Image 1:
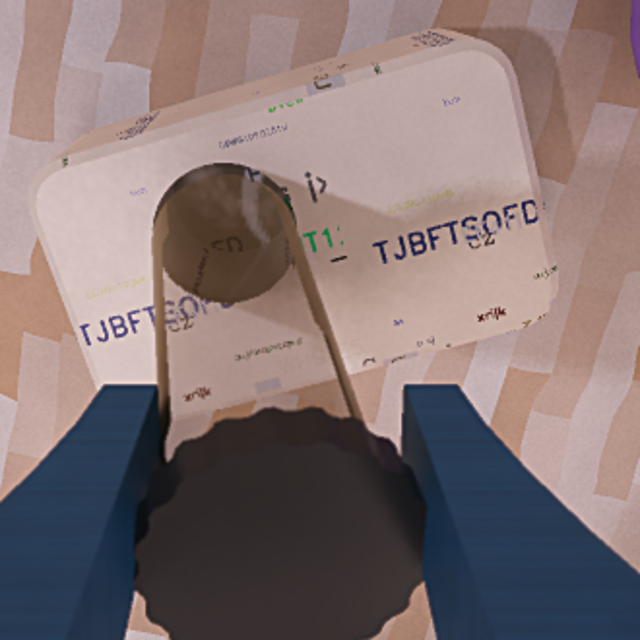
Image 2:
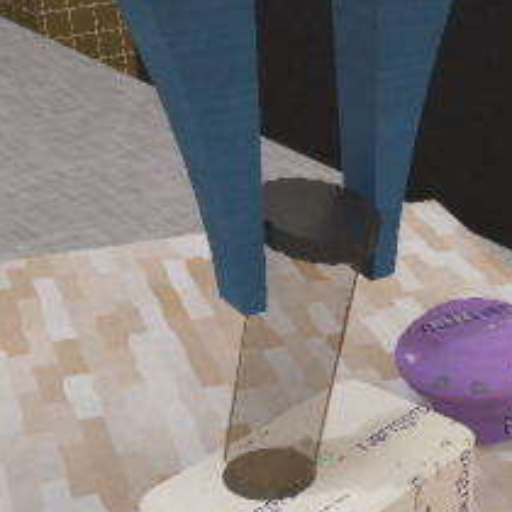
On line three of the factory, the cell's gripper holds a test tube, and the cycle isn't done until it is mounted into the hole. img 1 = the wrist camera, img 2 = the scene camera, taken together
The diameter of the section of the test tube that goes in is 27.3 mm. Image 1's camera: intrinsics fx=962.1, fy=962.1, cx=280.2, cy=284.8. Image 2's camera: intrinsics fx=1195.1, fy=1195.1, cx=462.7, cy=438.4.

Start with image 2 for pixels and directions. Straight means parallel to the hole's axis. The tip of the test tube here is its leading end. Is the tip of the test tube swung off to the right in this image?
No.

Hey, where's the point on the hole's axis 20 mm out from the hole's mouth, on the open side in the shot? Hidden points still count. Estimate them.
(265, 416)

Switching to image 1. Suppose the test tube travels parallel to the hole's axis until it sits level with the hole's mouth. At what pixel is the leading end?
(225, 234)

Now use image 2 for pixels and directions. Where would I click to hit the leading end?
(269, 462)

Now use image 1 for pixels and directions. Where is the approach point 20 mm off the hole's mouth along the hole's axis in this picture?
(218, 264)

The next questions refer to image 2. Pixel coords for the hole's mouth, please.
(270, 473)

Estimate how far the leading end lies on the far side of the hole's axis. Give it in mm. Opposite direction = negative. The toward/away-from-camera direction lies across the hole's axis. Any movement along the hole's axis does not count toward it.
0.0

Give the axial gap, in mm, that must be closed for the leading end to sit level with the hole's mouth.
4.0 mm

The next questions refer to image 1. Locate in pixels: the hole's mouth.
(225, 234)

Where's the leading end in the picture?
(224, 240)

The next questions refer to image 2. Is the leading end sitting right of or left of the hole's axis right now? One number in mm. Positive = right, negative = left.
0.0

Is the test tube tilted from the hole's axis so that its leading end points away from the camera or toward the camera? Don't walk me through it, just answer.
Away

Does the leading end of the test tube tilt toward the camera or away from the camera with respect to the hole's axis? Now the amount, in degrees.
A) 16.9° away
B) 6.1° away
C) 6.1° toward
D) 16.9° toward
B

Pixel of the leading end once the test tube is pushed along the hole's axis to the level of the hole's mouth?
(270, 473)

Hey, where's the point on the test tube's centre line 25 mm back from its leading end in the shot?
(282, 395)

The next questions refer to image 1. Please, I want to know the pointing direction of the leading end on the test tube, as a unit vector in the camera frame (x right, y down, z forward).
[-0.13, -0.47, 0.87]

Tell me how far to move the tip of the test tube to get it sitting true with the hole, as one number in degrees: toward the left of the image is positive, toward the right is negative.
-9.8°

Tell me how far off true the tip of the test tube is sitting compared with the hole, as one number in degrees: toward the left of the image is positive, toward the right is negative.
9.8°
